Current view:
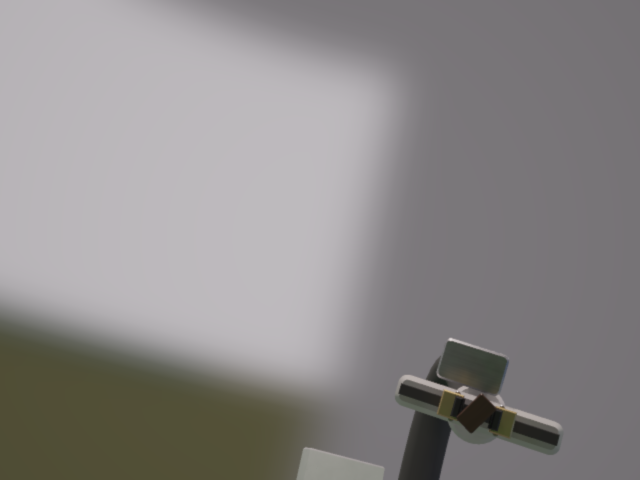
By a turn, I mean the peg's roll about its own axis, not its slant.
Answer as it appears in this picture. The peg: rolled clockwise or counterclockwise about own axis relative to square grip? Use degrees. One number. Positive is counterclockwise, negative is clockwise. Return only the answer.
-29
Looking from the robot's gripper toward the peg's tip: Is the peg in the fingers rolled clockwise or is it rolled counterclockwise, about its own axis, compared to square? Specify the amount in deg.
Counterclockwise, 29 deg
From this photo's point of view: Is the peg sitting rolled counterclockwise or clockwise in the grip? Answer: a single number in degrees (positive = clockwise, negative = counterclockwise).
29
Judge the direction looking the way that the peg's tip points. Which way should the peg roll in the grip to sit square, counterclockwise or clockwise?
Clockwise
